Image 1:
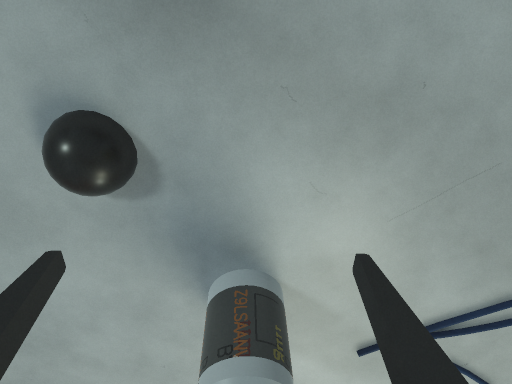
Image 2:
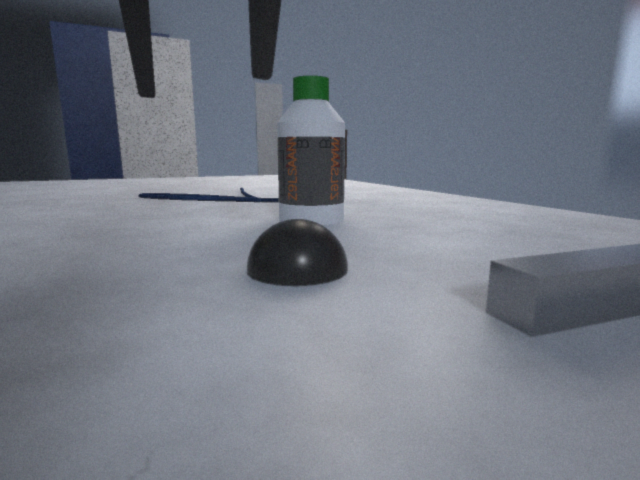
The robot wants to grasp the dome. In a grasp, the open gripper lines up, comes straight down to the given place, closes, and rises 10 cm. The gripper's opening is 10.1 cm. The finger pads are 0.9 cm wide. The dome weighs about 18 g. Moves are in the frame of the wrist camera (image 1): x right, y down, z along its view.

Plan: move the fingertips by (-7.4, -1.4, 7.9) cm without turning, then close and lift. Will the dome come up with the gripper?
No
